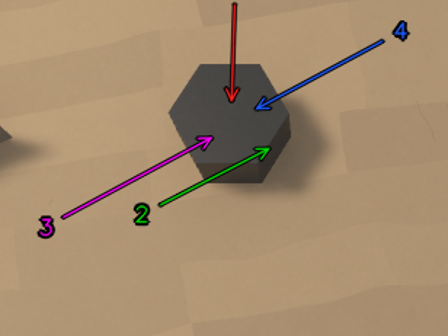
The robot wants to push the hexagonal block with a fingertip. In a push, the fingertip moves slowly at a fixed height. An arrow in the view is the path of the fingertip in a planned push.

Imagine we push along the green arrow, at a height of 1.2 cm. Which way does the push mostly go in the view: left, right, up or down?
right

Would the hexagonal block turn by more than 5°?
Yes.
